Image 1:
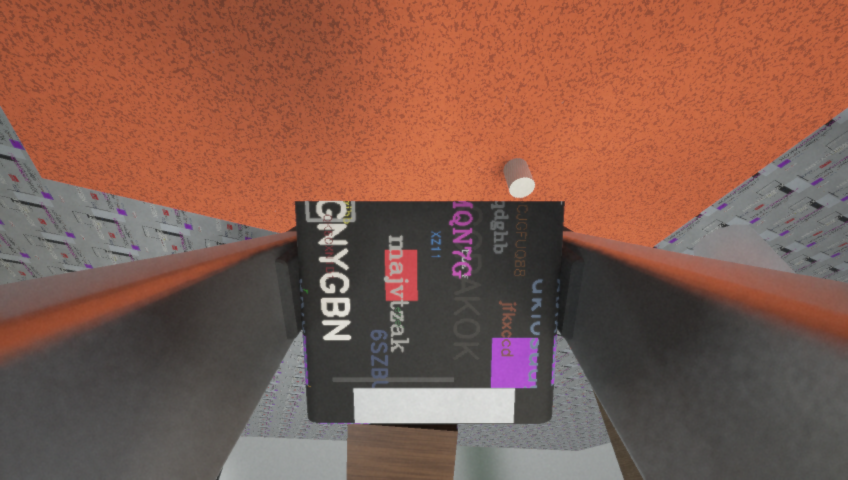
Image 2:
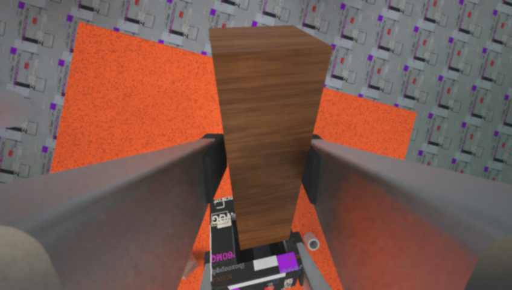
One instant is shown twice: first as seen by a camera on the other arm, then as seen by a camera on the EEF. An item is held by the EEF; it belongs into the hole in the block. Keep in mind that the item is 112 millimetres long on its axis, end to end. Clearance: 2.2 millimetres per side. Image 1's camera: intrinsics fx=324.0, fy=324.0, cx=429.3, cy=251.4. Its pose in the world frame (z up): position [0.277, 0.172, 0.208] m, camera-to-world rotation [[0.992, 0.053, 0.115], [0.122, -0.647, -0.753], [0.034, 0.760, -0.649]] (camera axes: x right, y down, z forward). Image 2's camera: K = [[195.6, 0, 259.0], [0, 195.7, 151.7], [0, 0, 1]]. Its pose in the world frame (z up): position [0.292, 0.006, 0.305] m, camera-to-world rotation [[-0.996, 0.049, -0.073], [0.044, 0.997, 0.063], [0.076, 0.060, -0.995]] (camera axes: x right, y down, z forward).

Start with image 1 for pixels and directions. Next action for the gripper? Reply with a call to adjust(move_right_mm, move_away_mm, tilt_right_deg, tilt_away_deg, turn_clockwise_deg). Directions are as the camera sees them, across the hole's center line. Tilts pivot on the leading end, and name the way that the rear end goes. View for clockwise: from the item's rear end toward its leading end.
adjust(2.8, -2.1, 4, -3, 1)
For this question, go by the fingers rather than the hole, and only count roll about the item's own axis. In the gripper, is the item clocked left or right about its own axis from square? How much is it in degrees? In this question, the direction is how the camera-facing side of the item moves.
left, 13 deg
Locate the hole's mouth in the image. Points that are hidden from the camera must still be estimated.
(416, 365)
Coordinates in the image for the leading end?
(407, 393)
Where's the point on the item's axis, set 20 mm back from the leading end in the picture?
(404, 446)
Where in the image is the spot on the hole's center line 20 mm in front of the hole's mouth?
(416, 423)
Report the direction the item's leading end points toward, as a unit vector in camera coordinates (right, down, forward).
[0.07, -0.98, -0.19]
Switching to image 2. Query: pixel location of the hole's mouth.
(257, 232)
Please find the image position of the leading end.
(259, 222)
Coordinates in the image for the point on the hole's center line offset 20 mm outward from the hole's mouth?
(255, 219)
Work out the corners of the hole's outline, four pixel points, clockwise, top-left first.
(230, 214), (275, 205), (288, 252), (235, 264)
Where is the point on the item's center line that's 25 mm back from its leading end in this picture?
(259, 200)
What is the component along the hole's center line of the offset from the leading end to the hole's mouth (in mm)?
10.7 mm
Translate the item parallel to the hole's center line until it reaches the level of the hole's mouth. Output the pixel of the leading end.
(260, 228)
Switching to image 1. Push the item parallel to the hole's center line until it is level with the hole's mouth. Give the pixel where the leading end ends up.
(407, 362)
